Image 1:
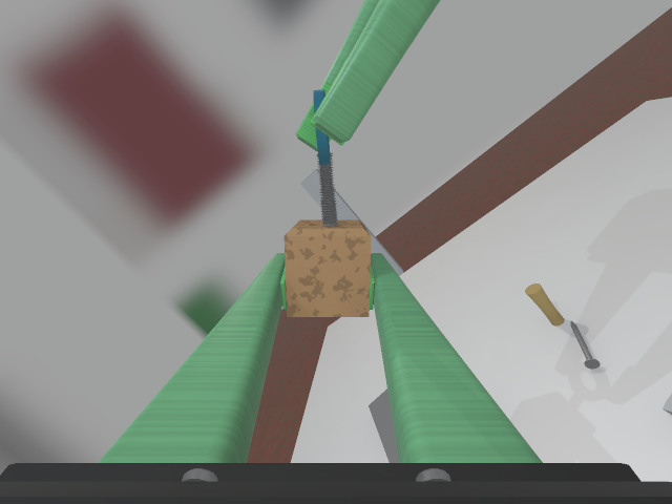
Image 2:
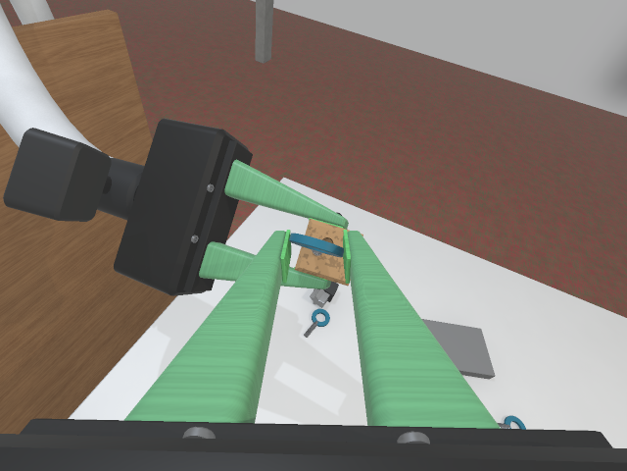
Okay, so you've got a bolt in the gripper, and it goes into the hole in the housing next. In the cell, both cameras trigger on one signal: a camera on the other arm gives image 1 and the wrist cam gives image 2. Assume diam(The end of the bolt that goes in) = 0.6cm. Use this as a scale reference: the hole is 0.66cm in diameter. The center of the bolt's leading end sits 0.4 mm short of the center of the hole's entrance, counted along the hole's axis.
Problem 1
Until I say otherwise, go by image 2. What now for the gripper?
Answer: Swing the bolt's rear end 4° toward the bottom of the picture, pivoting on its tip. Move the bolt 5.0 mm to the right and 3.6 mm toward the top of the picture. Then guide it straight in.
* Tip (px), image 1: (330, 224)
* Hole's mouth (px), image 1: (317, 224)
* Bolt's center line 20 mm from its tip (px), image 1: (325, 167)
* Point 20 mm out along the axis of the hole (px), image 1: (316, 169)
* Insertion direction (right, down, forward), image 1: [0.00, 0.98, 0.21]
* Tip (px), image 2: (317, 250)
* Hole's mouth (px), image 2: (327, 243)
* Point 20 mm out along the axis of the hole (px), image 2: (327, 243)
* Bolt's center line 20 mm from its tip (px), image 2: (317, 247)
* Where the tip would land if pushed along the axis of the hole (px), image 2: (317, 250)
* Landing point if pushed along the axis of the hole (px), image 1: (330, 225)
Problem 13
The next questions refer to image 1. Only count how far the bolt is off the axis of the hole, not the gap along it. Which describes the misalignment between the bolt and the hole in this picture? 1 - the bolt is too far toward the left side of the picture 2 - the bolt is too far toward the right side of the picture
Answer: 2
